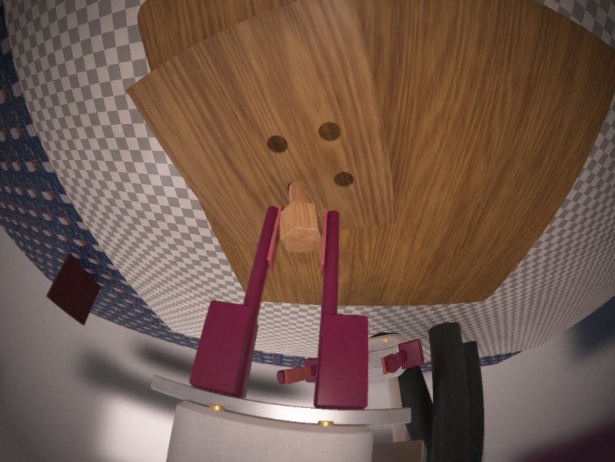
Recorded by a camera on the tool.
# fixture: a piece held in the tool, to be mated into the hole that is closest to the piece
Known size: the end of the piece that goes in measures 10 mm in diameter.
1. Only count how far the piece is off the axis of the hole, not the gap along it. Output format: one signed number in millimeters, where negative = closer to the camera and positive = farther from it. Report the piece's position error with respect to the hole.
-6.9
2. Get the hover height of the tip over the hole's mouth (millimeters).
1.5 mm
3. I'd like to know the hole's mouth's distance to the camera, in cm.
16.8 cm
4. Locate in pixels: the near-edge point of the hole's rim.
(298, 181)
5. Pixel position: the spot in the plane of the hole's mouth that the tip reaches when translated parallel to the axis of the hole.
(296, 180)
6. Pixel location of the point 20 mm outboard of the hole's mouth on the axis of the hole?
(292, 210)
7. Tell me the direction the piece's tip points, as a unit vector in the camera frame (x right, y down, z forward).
[-0.09, -0.75, 0.65]
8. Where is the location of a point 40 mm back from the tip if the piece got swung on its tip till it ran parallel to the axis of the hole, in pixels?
(287, 230)
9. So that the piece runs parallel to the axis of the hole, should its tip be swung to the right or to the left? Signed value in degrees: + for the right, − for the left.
10
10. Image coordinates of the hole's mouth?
(296, 188)
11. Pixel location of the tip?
(296, 181)
